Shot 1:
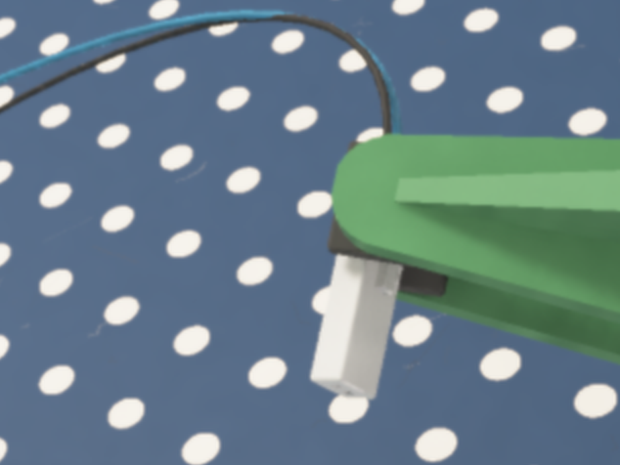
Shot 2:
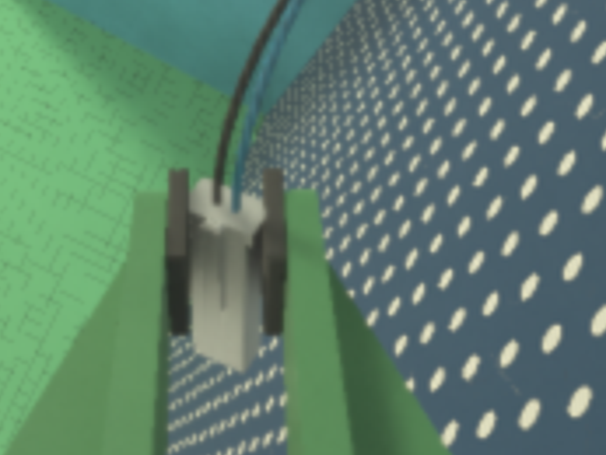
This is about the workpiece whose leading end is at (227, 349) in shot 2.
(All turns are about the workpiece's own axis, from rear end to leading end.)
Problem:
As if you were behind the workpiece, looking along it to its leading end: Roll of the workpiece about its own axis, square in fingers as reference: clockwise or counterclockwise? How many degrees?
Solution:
Clockwise, 29 degrees
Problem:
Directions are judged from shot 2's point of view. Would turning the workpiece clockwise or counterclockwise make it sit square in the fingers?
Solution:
Counterclockwise
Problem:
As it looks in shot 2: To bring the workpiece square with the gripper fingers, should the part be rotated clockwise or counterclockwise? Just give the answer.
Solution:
Counterclockwise
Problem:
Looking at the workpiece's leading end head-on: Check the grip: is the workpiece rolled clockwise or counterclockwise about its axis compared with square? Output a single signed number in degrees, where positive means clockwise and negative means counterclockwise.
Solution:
-29
